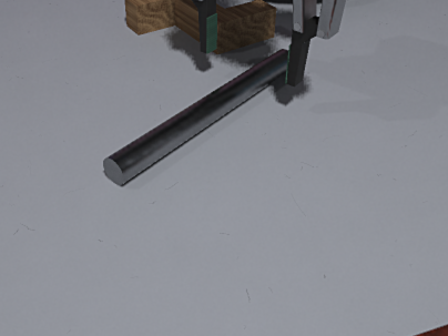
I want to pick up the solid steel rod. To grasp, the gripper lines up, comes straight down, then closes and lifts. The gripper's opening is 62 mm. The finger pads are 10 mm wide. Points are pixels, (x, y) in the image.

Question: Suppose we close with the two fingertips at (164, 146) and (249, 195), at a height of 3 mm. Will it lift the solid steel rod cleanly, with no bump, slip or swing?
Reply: No
